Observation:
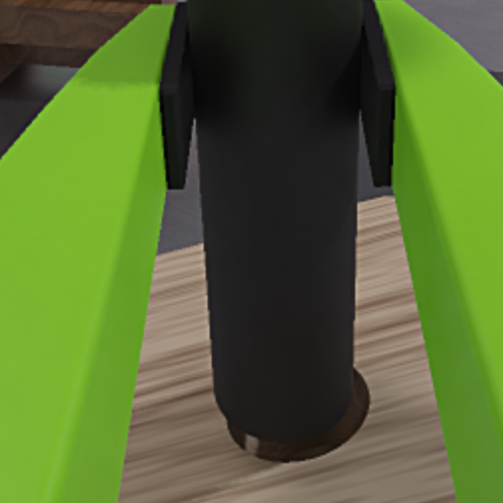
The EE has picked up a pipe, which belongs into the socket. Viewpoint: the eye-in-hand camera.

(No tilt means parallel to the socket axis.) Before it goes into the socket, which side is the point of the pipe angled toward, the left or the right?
It's angled toward the left.
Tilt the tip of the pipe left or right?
Right
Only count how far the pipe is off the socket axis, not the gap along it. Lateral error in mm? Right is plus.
-1.4 mm
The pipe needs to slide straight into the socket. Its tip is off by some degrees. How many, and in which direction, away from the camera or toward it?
8 degrees, away from the camera.
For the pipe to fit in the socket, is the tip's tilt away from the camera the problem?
Yes
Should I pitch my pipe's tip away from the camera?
No.
